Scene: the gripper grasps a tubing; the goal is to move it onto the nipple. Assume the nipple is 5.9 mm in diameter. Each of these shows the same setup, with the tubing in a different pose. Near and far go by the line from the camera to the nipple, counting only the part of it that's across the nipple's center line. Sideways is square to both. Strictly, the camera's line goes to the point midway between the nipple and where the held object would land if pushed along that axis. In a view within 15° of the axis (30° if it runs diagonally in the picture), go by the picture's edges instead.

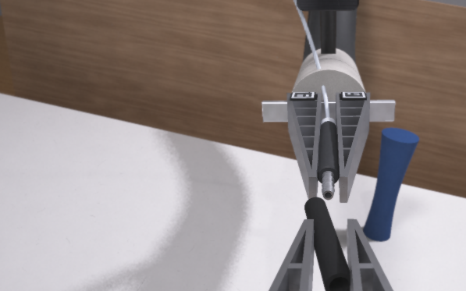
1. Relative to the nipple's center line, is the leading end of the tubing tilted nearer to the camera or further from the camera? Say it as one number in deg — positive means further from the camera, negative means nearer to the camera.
1
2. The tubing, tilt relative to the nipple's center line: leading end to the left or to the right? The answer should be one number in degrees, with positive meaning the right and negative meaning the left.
-11
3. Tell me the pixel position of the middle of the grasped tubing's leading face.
x=315, y=206
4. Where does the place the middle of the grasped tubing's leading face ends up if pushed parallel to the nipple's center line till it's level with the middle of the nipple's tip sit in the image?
x=315, y=200
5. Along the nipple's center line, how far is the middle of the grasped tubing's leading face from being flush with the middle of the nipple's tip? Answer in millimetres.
4.9 mm

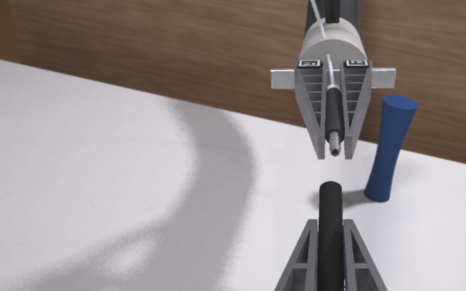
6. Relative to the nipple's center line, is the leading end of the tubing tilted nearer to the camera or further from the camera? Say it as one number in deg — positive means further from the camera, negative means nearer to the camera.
-18
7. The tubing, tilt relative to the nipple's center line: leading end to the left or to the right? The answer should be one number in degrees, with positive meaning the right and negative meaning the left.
0
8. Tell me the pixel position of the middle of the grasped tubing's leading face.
x=330, y=187
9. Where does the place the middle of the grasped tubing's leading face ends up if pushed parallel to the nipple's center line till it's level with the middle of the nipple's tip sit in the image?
x=330, y=150
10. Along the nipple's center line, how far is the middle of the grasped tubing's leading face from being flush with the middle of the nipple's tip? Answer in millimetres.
33.9 mm

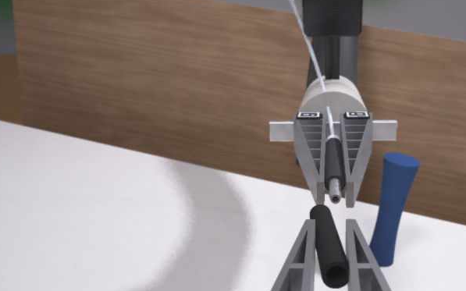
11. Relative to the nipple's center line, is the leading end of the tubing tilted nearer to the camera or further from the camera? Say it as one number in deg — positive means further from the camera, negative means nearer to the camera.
4
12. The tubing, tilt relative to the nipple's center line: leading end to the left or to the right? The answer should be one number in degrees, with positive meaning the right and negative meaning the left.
-7
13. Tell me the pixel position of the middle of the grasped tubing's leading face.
x=320, y=214
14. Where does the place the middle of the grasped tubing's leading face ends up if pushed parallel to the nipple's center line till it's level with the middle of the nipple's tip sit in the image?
x=320, y=202
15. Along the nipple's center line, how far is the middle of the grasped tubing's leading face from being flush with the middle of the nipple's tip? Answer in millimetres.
12.1 mm

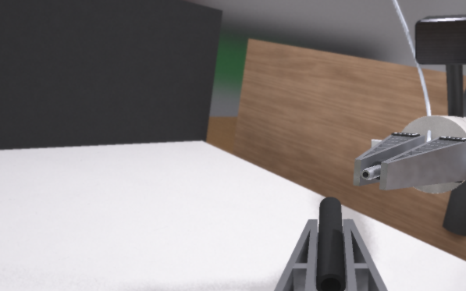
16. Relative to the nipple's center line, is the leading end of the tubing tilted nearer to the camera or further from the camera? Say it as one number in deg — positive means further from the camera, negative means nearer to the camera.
19
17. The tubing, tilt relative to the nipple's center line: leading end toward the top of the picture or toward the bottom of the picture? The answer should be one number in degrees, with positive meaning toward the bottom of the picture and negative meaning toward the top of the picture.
-26
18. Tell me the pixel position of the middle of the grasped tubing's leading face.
x=330, y=206
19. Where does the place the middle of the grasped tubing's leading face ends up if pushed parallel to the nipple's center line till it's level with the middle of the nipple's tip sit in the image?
x=354, y=196
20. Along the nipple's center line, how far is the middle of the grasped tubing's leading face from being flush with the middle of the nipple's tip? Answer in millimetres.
25.2 mm

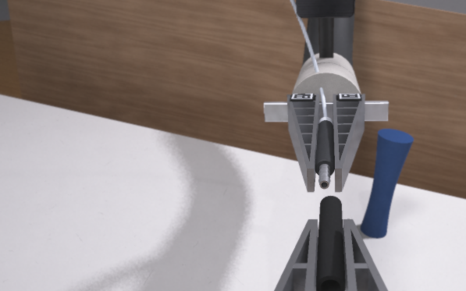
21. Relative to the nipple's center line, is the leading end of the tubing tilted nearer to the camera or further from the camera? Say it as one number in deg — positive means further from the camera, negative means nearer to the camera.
-1
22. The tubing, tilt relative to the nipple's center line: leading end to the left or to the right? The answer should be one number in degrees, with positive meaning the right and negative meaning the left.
0
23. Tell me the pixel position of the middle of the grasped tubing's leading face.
x=330, y=204
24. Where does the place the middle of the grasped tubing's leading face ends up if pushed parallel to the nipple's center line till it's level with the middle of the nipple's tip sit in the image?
x=330, y=180
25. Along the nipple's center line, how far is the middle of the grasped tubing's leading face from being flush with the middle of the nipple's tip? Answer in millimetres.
23.1 mm

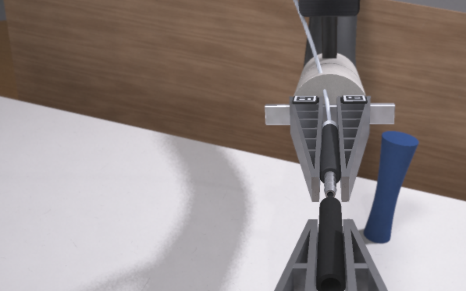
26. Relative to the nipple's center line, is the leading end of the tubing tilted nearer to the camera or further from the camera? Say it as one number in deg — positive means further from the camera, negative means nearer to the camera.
0
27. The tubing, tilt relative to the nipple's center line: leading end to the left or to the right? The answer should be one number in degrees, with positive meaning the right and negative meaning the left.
0
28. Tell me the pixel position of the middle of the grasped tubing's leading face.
x=330, y=206
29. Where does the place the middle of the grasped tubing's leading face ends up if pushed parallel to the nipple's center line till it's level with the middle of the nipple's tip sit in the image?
x=330, y=194
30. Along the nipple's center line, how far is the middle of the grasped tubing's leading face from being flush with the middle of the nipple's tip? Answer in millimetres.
10.4 mm

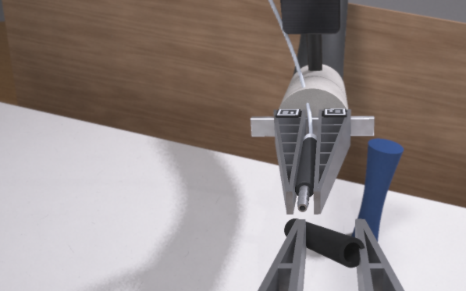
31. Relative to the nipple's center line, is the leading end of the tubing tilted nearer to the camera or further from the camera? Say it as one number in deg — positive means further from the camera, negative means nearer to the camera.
27
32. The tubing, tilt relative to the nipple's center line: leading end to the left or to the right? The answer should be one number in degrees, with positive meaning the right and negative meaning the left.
-23
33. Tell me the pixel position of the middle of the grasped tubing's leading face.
x=294, y=229
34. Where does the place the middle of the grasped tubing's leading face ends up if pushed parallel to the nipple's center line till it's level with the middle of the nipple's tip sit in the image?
x=298, y=199
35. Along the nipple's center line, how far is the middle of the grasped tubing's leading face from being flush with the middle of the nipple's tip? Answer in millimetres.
26.3 mm

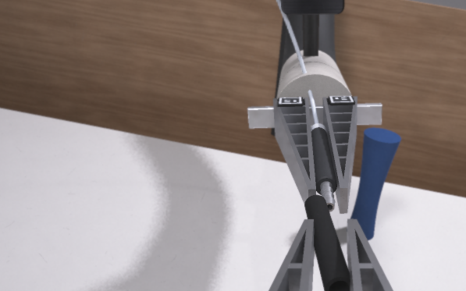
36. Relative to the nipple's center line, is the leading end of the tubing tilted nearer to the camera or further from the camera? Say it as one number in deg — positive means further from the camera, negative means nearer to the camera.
-2
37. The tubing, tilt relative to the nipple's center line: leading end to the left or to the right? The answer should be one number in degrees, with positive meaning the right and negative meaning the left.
-6
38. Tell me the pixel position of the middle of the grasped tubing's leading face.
x=315, y=203
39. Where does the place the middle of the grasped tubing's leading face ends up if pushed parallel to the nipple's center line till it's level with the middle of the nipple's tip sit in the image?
x=315, y=202
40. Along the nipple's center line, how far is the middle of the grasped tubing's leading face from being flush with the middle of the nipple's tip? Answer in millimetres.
0.8 mm
